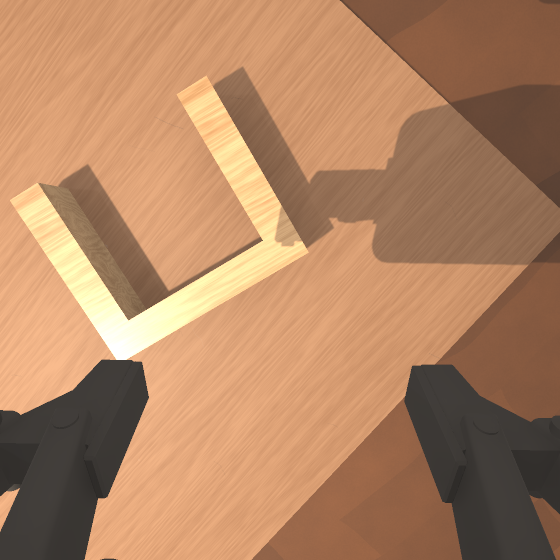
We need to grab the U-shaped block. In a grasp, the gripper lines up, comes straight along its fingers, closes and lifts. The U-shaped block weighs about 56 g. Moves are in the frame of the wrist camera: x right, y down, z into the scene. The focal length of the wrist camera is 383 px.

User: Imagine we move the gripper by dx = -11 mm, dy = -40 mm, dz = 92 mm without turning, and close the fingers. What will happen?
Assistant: It's held firmly, and lifts cleanly.

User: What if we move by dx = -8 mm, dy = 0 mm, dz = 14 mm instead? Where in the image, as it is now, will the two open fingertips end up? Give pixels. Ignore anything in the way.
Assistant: (136, 366) and (364, 369)

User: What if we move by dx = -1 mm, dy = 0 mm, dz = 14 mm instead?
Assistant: (161, 366) and (388, 369)

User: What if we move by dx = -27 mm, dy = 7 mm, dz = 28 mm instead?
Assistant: (91, 377) and (294, 380)
